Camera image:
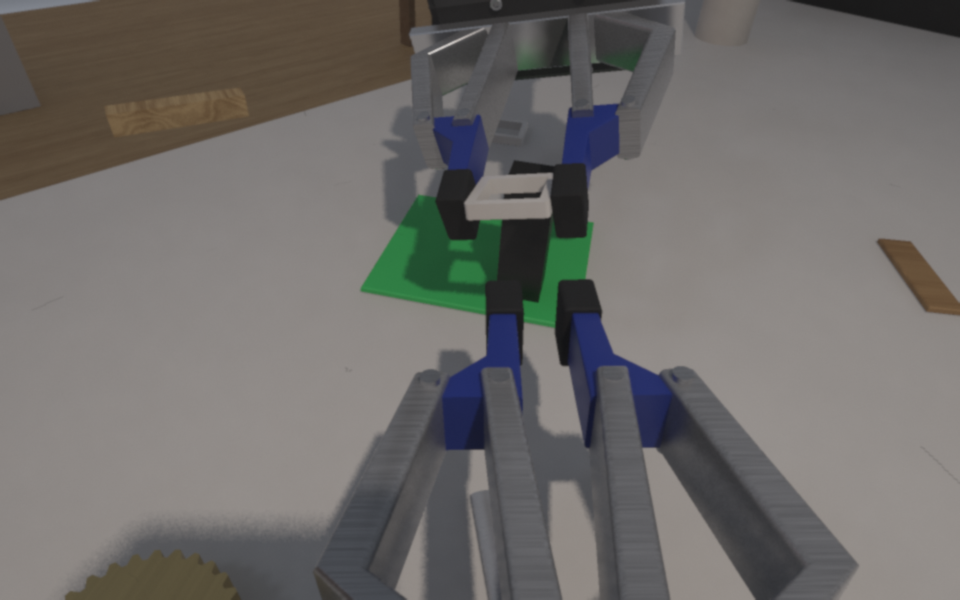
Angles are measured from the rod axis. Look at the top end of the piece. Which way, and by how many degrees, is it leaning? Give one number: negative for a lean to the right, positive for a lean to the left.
+11°
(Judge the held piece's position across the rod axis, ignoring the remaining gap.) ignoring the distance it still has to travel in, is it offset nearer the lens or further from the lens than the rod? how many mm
nearer the lens, 33 mm
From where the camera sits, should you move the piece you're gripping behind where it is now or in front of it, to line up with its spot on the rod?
Behind
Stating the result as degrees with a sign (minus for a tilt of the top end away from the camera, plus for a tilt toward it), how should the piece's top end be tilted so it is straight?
+10°
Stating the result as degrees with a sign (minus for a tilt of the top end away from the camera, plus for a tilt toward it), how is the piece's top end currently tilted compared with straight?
-10°
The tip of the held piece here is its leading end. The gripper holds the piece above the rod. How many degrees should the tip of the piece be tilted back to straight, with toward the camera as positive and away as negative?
-10°
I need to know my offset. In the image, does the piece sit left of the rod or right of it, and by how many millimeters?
Left of it, 5 mm
